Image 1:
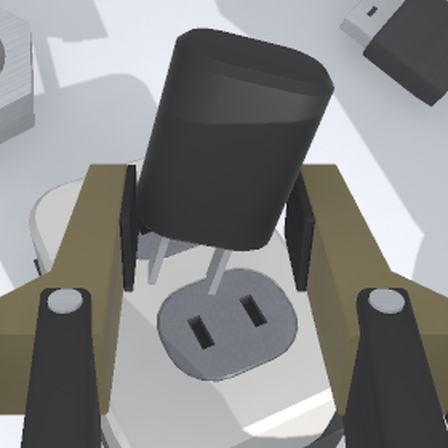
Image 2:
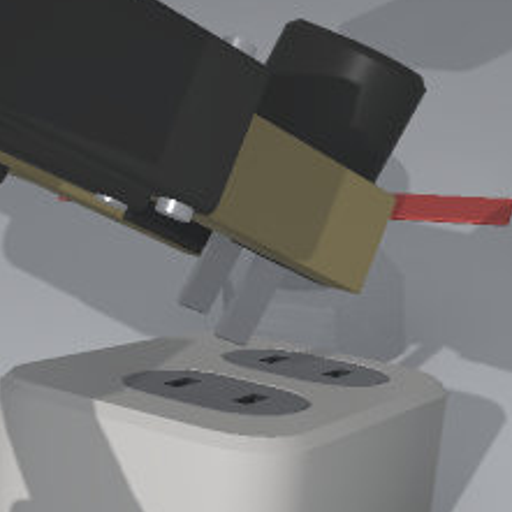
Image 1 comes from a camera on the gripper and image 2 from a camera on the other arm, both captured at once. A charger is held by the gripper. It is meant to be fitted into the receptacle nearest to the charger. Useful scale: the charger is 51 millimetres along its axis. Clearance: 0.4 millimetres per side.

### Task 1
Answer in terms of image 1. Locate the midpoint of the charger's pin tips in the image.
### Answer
(180, 280)
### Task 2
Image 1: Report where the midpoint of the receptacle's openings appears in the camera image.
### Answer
(227, 321)
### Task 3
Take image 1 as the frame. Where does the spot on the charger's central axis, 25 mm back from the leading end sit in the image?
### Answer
(214, 183)
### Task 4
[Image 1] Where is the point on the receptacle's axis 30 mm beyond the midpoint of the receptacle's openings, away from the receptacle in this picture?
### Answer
(239, 240)
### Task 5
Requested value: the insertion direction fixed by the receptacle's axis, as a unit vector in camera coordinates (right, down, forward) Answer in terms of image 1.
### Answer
[-0.02, 0.60, 0.80]
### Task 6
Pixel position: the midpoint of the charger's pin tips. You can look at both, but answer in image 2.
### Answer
(209, 324)
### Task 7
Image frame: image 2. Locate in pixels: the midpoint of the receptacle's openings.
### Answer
(216, 390)
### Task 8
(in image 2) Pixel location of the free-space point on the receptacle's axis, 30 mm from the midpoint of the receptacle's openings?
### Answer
(237, 204)
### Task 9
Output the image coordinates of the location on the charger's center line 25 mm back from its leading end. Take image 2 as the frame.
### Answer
(281, 192)
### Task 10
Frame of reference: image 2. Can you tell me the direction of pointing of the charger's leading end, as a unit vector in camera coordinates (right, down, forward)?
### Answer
[-0.45, 0.87, 0.20]
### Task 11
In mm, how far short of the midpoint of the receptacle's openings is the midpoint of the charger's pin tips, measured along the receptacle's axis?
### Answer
8.7 mm
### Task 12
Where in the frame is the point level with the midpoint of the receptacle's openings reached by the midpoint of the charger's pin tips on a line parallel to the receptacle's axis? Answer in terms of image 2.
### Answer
(204, 374)
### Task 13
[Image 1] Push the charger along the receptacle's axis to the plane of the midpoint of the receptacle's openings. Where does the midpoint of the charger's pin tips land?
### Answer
(179, 301)
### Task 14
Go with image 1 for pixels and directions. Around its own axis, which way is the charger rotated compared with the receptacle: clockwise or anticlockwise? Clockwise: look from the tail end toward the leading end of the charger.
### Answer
Clockwise
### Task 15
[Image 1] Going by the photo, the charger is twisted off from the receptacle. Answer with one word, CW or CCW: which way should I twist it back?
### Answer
CCW
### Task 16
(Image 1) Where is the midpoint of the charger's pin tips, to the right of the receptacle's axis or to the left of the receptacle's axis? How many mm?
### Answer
10.7 mm left
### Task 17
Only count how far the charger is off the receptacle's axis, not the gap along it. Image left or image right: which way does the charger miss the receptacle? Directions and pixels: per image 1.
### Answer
Image left
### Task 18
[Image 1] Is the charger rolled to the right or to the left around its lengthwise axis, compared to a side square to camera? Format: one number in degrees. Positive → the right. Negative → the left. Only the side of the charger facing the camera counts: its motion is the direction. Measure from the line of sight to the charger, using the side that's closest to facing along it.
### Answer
14
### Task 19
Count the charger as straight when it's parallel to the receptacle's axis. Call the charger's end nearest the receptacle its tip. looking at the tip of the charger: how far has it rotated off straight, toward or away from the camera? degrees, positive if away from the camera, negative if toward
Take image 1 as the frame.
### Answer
-18°
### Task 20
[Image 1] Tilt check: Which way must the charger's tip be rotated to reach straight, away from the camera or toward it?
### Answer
The tip must be rotated 18° away from the camera.
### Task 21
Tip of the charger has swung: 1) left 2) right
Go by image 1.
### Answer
1
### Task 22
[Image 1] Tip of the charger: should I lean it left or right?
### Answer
Right.
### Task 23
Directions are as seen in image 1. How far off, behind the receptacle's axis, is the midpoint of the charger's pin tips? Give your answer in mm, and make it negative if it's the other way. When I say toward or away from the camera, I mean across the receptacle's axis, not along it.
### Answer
3.6
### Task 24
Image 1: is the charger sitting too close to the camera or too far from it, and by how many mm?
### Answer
too far from the camera, 3.6 mm
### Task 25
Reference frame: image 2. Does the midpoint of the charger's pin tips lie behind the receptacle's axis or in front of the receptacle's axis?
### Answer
Behind
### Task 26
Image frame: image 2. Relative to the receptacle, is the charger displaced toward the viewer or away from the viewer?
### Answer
Away from the viewer
